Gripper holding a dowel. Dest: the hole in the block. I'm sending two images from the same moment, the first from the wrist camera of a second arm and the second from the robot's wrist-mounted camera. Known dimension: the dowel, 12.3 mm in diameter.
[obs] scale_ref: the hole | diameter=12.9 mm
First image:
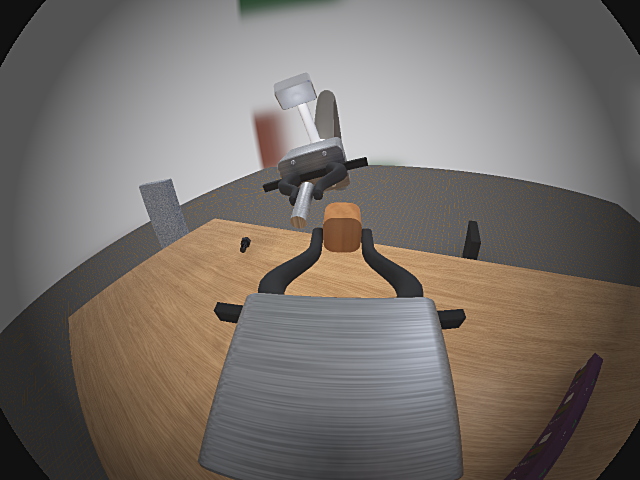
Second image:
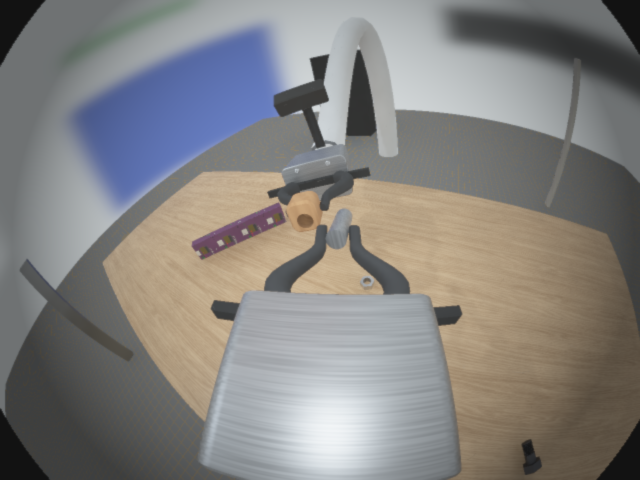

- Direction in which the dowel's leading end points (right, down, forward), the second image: [0.20, -0.41, 0.89]

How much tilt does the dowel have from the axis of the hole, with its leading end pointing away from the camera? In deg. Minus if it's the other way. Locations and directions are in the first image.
11
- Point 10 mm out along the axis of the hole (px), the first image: (341, 214)
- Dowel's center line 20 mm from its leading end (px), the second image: (340, 226)

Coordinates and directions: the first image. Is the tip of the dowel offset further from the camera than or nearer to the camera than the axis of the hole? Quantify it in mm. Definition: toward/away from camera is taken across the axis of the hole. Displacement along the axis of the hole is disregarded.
7 mm further

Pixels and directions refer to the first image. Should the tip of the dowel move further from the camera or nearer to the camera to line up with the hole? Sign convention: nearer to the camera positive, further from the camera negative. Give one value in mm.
7
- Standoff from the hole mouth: 1 mm
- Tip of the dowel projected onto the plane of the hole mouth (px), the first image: (297, 223)
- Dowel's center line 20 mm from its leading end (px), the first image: (303, 204)
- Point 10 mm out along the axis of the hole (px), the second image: (302, 228)
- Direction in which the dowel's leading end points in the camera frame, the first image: [-0.12, 0.75, -0.65]
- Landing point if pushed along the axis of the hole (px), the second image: (344, 215)
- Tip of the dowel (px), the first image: (298, 222)
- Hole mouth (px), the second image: (305, 221)

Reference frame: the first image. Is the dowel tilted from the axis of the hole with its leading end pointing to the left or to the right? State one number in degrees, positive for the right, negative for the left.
-1
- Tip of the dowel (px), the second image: (344, 216)
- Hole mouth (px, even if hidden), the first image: (341, 221)

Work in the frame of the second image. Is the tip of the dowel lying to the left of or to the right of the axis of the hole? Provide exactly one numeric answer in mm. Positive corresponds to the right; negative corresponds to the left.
28

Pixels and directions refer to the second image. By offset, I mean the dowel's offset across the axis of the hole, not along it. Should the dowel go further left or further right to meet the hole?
left
